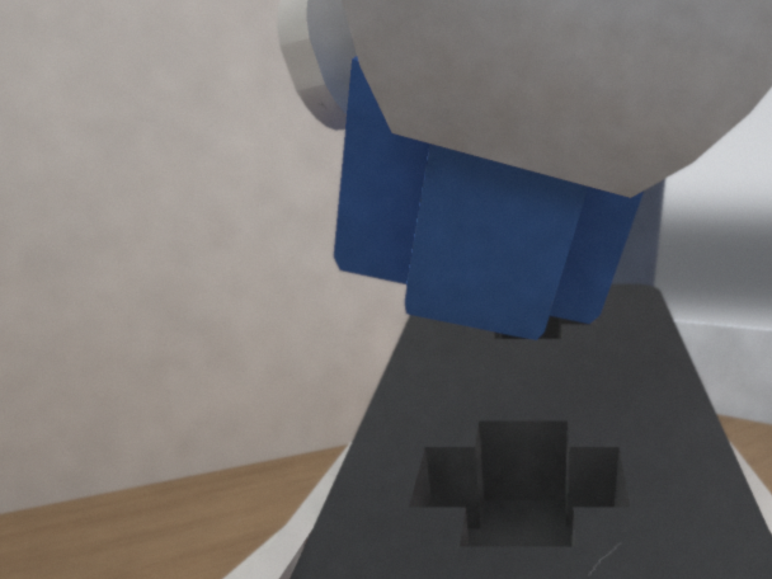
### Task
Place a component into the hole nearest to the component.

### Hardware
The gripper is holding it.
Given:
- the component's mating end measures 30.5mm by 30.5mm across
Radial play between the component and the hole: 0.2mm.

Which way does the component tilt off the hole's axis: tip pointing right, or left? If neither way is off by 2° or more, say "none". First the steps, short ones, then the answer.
Tip at [469, 276]
20 mm back along its center line: [508, 98]
If it were straight, that would be at [457, 90]
The difference has a component of 50.5 px right
At about 9.48 px/mm, that's 50.5 / 9.48 = 5.3 mm
Its tail end leans asin(5.3 / 20) = 15° that way, so its tip points left
Final answer: Left

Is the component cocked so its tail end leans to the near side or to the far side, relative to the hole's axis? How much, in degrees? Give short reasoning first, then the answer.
If it were straight, the component would be seen about 71° from end-on
It's seen about 70° from end-on
Its tail end leans 71 - 70 = 1° to the near side, so its tip points to the far side
Final answer: Near side, 1°

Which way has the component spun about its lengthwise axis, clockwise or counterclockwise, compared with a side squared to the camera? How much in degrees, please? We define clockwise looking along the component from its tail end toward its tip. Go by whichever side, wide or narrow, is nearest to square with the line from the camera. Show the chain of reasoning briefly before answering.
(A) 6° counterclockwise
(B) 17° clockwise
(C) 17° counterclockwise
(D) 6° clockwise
Across its tip, its midline runs from [347, 249] to [580, 300]
Square to the camera, that would run from [350, 245] to [581, 305]
So it's rolled about 6° counterclockwise
Final answer: A

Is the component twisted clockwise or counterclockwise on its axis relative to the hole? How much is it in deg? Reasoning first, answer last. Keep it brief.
Across its tip, its midline runs from [347, 249] to [580, 300]
Matched to the hole, that would run from [350, 244] to [581, 306]
So it's rolled about 7° counterclockwise
Final answer: Counterclockwise, 7°

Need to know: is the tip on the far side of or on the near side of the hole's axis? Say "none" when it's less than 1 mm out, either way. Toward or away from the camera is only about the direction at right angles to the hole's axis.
none

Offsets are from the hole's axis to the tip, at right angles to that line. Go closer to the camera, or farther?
Closer.

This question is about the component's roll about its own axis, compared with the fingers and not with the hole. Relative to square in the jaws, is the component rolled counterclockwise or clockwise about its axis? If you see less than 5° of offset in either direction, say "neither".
Counterclockwise

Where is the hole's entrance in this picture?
[520, 475]

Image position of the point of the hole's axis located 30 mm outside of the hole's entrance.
[516, 278]

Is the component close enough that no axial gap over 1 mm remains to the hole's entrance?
No

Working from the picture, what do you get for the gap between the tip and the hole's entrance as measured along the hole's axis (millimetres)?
30.3 mm

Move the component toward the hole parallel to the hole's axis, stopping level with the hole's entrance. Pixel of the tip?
[482, 474]
